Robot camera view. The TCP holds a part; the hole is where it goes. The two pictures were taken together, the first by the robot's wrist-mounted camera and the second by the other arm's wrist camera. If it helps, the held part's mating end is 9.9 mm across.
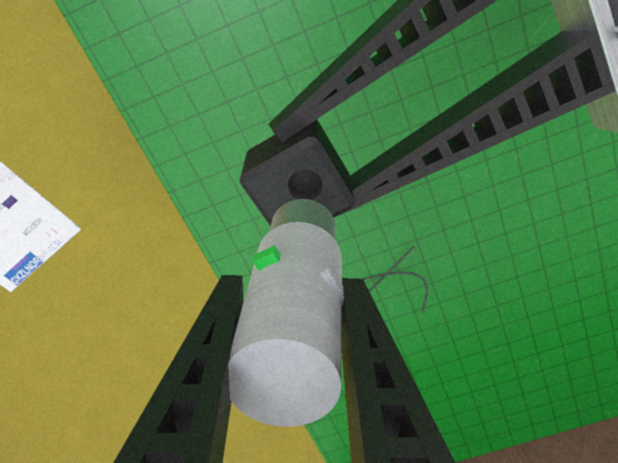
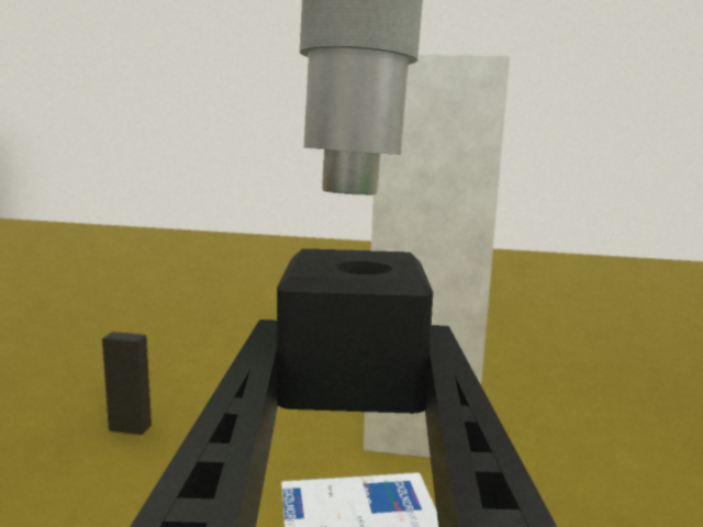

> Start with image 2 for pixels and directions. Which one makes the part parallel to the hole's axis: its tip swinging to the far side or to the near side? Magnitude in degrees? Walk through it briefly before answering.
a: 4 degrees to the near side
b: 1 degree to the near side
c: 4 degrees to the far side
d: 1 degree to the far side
If it were straight, the part would be seen about 83° from end-on
It's seen about 87° from end-on
Its back end leans 87 - 83 = 4° to the far side, so its tip points to the near side
Answer: c

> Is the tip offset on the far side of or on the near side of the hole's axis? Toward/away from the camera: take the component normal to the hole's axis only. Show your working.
Image 2: tip at x=349, y=192, hole at x=363, y=267
Image 1: tip at x=305, y=215, hole at x=305, y=185
Let g be the gap along the axis, d the offset away from image 2's camera, and s the offset to the right in image 2
s ≈ -2.9 mm
In image 2 it looks 13.0 mm out along the axis: 0.97 g + 0.23 d = 13.0
In image 1 it looks -0.1 mm across the axis (right is positive): -0.87 d - 0.5 s = -0.1
Solving: g = 13.0 mm, d = 1.8 mm
Answer: far side

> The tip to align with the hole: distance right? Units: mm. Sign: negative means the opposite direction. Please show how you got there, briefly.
Tip at x=349, y=192, hole at x=363, y=267
Gap along the axis ≈ 13.0 mm
Pushed straight in, it lands at x=347, y=264
Its miss has a component of 16.1 px left
Scale that way ≈ 5.6 px/mm
Offset = 16.1 / 5.6 = 2.9 mm
Answer: +2.9
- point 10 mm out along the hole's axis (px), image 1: x=305, y=200
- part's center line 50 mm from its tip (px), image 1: x=289, y=332
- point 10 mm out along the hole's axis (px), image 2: x=365, y=211
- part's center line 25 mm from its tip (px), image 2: x=359, y=43
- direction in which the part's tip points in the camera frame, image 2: [-0.07, 0.98, 0.17]
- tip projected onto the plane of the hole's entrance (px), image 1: x=305, y=195
